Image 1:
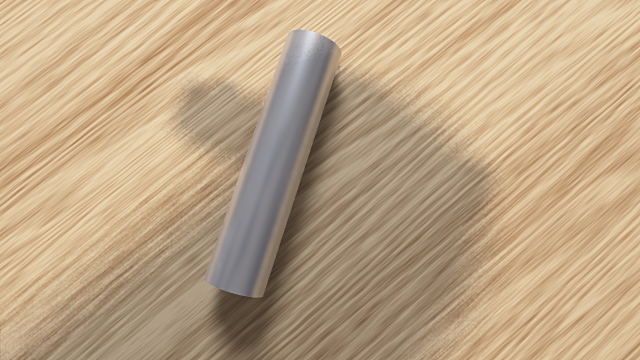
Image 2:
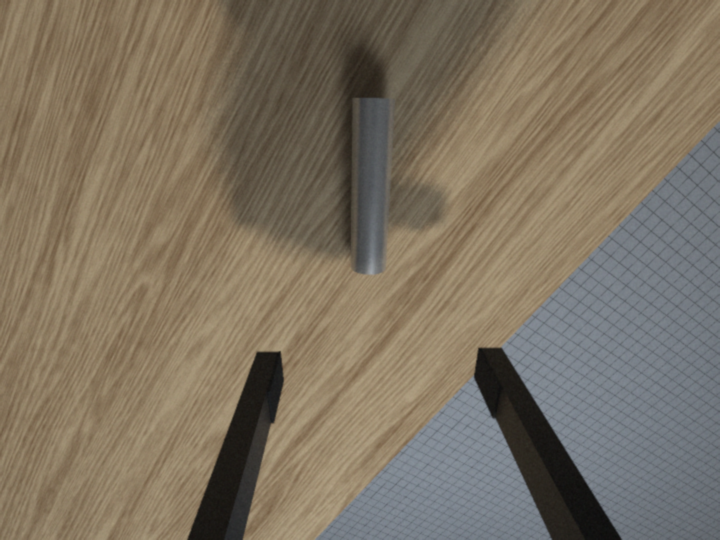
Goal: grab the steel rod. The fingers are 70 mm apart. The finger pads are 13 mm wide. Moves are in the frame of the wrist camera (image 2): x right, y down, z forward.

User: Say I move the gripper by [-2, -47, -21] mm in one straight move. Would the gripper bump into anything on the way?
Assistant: No
